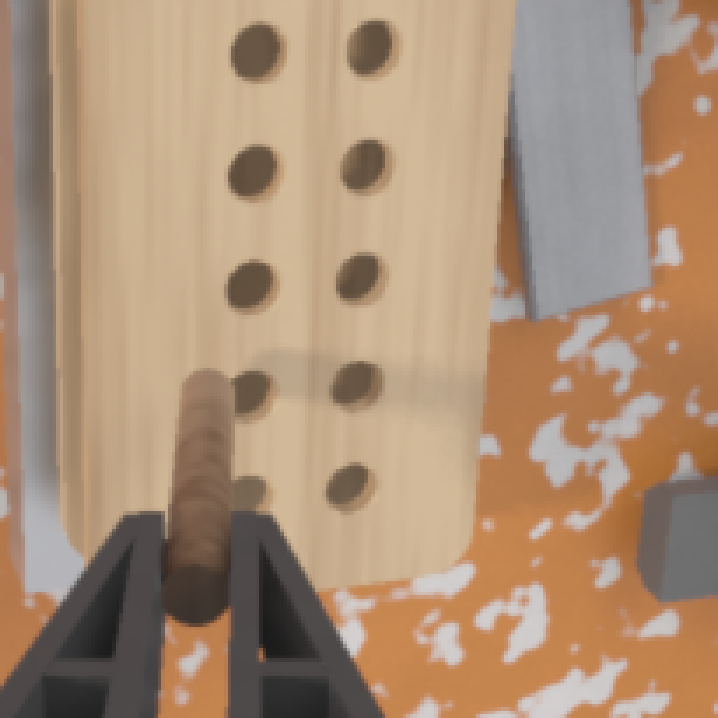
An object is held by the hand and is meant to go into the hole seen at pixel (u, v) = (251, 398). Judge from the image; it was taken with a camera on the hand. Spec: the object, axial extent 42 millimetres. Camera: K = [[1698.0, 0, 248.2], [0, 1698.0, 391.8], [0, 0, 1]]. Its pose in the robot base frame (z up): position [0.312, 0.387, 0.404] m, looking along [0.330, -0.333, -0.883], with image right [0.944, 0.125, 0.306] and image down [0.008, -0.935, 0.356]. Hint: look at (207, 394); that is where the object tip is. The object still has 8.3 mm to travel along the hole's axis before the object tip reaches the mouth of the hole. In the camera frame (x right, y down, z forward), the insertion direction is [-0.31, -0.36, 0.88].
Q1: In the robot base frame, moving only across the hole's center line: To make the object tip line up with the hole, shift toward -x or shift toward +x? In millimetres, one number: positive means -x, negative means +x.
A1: -7.8
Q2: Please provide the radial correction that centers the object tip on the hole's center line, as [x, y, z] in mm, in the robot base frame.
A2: [7.8, -3.6, 0.0]
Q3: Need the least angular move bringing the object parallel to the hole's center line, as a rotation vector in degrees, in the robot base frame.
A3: [-2, 18, 0]
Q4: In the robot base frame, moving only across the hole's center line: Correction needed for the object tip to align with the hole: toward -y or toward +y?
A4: -y
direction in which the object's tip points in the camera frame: [0.00, -0.37, 0.93]
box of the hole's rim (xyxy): [224, 372, 277, 424]
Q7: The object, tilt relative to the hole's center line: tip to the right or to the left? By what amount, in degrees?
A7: 18° right
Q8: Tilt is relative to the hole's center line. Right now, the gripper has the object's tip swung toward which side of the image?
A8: Right
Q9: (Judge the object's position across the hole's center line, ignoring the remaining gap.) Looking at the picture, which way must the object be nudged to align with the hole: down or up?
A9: Down
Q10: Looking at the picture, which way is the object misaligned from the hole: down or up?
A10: Up
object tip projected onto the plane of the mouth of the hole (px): (185, 365)
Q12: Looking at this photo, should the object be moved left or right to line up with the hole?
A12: It should be moved right.
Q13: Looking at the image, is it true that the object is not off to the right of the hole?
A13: Yes
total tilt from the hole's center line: 18°
